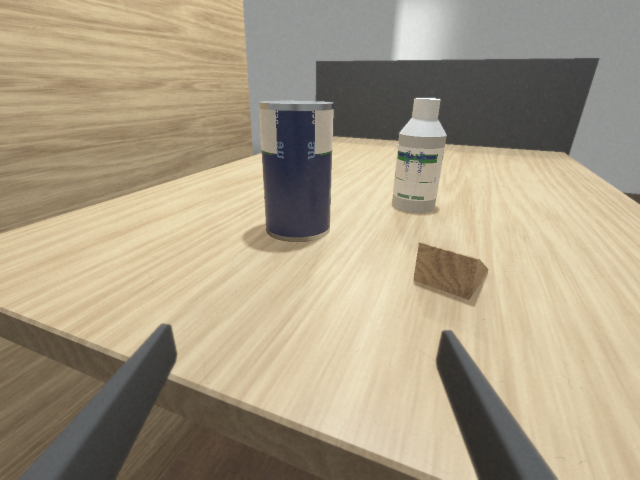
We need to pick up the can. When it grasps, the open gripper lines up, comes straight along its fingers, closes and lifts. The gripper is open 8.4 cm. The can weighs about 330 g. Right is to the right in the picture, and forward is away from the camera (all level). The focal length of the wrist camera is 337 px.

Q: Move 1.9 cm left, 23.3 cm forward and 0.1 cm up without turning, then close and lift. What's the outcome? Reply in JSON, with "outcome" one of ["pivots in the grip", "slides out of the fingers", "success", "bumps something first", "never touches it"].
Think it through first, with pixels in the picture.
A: Open fingertips: [251, 170] and [339, 172]
Their height above the table: 6.2 cm
Way in: clear.
The fingers overlap it by 2.6 cm from their tips.
Width at the pads: 6.4 cm
Once gripped, the pads press on it about 10° from head-on.
Weight: about 330 g
Center of mass: [297, 170]
The pads can hold that.
Answer: {"outcome": "success"}

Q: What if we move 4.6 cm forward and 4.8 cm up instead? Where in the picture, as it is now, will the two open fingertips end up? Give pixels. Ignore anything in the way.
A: [200, 158] and [420, 162]

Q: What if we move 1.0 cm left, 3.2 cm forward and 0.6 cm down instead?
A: [183, 296] and [387, 301]

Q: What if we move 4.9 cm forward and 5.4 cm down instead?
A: [228, 356] and [391, 360]

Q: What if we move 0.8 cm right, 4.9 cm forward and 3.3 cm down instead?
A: [240, 323] and [411, 327]

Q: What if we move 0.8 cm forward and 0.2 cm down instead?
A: [184, 329] and [430, 334]

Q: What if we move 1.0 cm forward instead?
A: [185, 320] and [429, 325]

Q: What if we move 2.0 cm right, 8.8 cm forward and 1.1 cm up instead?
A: [270, 213] and [425, 216]

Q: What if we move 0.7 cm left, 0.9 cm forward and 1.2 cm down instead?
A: [170, 348] and [406, 353]
